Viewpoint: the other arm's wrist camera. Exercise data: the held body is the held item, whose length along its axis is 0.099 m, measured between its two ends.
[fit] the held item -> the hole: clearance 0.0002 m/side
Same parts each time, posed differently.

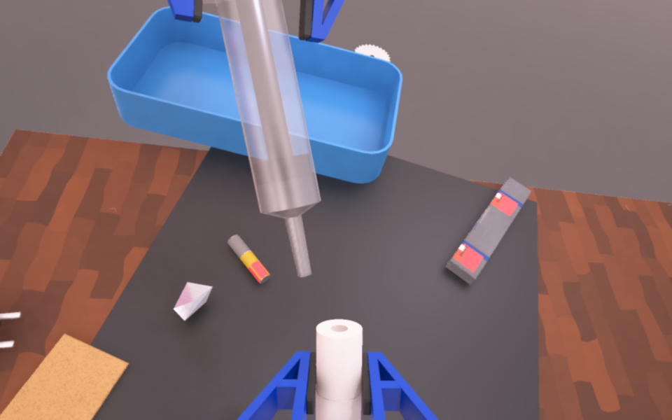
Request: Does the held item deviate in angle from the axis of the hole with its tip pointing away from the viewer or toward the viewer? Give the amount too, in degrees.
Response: 2° toward

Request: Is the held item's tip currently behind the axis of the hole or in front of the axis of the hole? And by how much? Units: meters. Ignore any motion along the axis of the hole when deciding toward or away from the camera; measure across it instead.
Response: 0.0027 m behind

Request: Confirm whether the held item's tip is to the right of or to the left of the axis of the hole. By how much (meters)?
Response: 0.0100 m left

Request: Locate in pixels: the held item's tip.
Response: (304, 275)

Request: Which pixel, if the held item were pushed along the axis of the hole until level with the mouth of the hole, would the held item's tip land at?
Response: (304, 324)

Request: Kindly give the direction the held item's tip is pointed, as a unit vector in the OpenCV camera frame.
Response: [0.19, 0.98, 0.10]

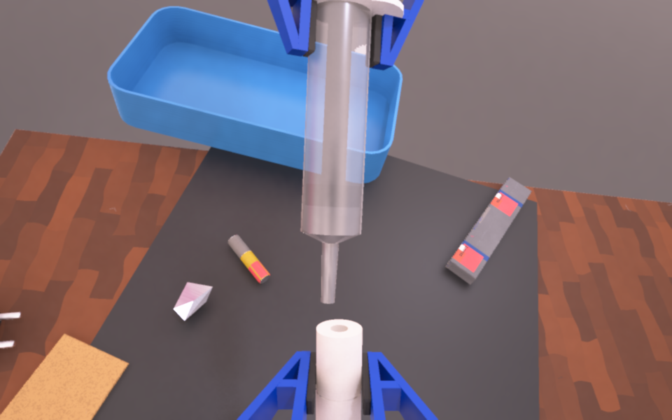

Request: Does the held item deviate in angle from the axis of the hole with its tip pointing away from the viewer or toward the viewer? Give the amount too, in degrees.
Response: 5° toward

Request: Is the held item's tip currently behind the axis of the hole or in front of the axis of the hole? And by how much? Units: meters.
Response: 0.0019 m behind

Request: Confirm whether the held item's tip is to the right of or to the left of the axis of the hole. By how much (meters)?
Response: 0.0034 m left

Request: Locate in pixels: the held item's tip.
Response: (327, 301)

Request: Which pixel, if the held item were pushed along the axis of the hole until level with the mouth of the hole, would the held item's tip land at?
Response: (327, 325)

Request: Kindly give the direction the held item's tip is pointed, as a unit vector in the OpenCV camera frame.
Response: [-0.05, 1.00, 0.05]

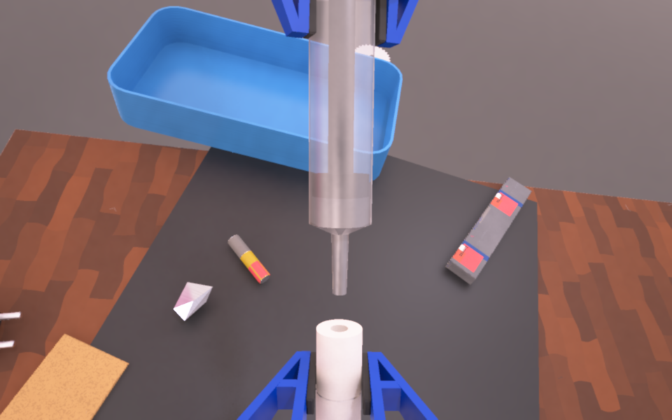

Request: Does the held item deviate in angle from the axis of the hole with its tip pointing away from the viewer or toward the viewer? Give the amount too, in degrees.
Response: 0°

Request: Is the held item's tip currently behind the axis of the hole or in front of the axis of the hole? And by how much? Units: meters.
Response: 0.0000 m

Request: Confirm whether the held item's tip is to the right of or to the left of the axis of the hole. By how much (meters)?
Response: 0.0000 m

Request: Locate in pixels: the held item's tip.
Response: (339, 293)

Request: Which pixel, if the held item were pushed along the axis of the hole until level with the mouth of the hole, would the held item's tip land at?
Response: (339, 328)

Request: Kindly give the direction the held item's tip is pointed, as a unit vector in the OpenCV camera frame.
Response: [-0.01, 0.99, 0.13]

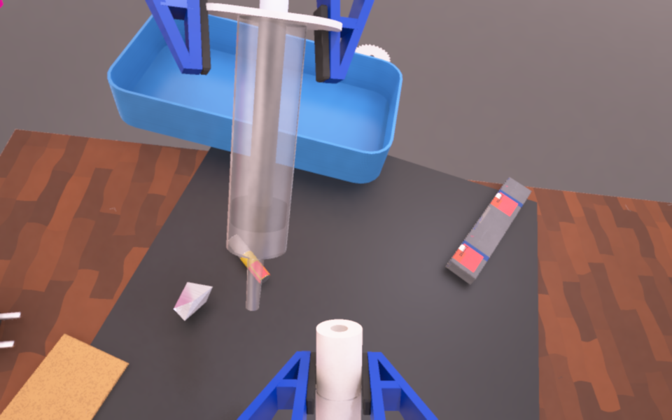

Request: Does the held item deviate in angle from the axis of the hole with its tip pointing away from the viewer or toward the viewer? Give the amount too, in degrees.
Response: 10° away

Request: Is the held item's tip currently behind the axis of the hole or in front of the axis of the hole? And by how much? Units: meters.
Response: 0.0120 m behind

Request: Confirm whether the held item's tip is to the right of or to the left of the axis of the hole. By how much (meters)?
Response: 0.0258 m left

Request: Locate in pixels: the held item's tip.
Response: (252, 307)

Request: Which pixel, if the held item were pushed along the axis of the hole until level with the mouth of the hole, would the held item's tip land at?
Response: (252, 315)

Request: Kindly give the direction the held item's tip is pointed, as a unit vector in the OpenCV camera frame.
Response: [-0.12, 0.95, 0.30]

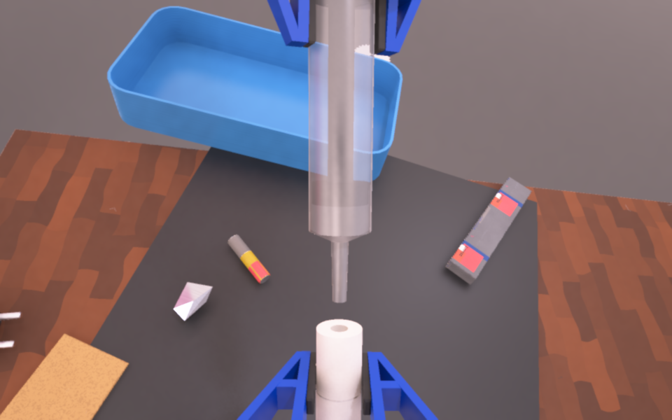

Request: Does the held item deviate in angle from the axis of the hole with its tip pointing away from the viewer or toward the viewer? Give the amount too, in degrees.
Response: 0°

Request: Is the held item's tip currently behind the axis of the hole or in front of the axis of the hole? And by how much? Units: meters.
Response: 0.0000 m

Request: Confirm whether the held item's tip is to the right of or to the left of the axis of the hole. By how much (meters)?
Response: 0.0000 m

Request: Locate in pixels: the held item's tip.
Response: (339, 300)

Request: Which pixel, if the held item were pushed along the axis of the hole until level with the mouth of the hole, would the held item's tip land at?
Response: (339, 328)

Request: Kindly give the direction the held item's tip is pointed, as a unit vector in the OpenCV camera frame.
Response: [-0.01, 0.99, 0.13]

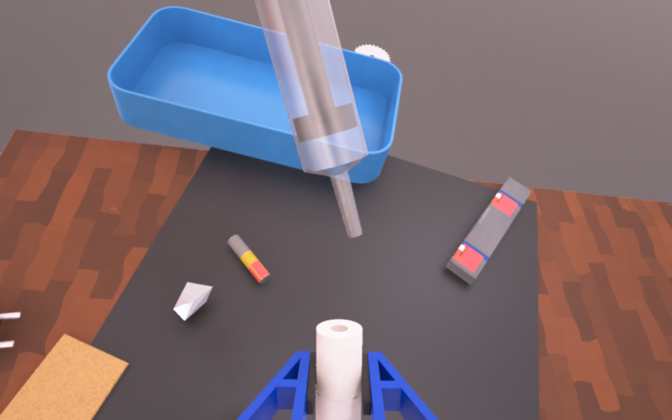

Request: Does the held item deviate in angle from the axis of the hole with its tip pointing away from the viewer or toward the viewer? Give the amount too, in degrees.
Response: 5° away

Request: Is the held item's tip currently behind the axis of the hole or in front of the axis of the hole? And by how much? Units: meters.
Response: 0.0036 m in front

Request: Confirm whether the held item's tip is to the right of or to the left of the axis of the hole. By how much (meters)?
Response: 0.0042 m right

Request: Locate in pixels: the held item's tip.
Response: (355, 234)

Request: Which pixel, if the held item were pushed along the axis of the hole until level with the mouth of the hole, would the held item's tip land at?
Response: (354, 333)

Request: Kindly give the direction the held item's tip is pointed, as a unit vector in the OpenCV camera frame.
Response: [0.26, 0.94, 0.21]

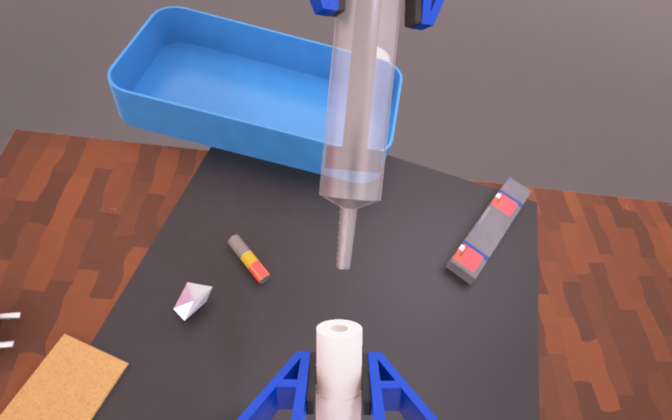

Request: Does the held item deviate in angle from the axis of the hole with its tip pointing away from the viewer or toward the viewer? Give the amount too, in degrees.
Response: 3° toward

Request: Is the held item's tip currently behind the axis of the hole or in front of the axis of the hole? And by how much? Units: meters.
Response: 0.0016 m behind

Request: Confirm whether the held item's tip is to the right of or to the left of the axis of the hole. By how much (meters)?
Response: 0.0009 m right

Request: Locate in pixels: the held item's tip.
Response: (342, 268)

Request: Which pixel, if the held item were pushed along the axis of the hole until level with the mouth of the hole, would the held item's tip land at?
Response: (342, 326)

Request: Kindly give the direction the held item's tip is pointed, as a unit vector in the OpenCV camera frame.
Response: [-0.09, 0.99, 0.09]

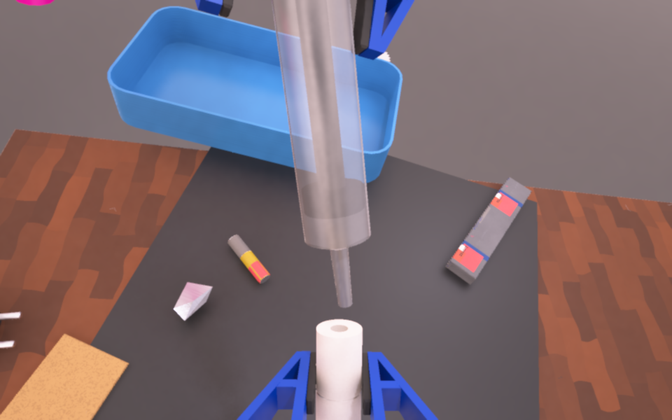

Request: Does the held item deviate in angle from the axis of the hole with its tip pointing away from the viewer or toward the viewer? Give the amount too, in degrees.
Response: 10° away

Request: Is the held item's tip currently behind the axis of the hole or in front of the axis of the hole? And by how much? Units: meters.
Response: 0.0036 m in front

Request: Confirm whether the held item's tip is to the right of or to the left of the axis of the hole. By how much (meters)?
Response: 0.0016 m right

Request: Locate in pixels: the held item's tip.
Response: (345, 303)

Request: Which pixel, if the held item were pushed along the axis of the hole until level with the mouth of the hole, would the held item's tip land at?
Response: (345, 333)

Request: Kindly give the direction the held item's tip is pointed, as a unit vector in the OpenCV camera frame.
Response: [0.11, 0.95, 0.31]
